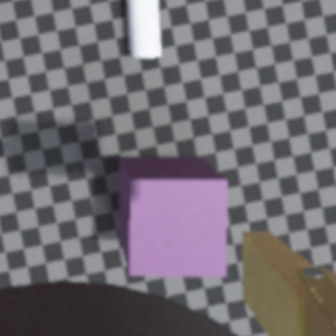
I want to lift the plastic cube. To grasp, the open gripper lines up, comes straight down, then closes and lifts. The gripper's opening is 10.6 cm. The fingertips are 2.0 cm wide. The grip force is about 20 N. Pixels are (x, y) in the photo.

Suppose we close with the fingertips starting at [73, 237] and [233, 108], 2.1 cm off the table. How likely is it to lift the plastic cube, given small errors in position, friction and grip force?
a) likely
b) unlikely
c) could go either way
b
